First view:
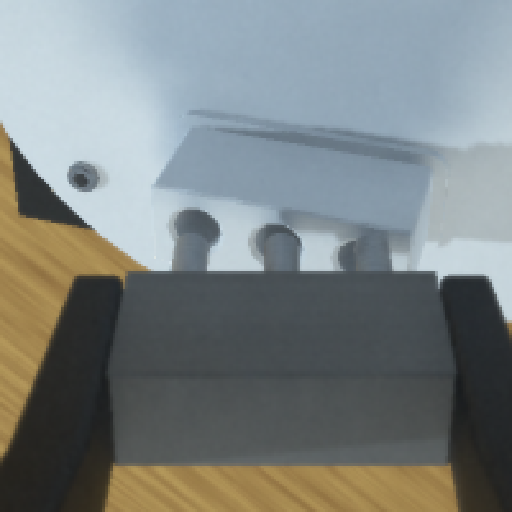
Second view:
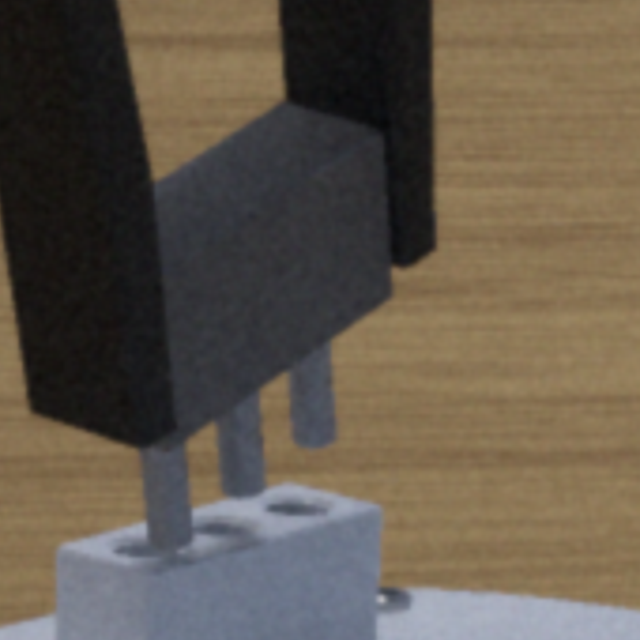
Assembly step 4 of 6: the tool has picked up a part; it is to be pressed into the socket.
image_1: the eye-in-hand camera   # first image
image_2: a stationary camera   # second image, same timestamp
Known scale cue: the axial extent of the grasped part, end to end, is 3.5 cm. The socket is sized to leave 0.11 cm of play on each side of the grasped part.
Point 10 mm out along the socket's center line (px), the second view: [225, 432]
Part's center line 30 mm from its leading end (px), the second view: [222, 231]

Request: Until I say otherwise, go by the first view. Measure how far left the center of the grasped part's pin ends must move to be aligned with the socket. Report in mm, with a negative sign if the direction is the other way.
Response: 1
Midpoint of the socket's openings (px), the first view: [277, 247]
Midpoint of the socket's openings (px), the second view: [222, 525]
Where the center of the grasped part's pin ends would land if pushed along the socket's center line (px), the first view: [292, 224]
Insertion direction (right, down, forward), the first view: [0.27, -0.53, 0.80]

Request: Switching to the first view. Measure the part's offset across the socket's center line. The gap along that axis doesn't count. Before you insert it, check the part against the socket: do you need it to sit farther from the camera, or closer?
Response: Farther

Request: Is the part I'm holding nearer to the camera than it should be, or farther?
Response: It's nearer than it should be.

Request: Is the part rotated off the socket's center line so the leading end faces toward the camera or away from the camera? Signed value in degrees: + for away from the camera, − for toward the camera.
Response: 10.5
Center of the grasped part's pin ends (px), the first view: [281, 247]

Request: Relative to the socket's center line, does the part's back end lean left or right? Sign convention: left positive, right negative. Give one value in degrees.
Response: -13.0

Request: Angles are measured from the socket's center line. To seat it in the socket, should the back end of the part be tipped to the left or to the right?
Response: left
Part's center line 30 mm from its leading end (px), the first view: [281, 392]
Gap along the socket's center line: 5 mm
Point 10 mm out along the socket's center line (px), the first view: [256, 292]
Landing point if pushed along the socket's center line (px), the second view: [242, 537]
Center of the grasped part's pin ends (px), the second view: [243, 487]
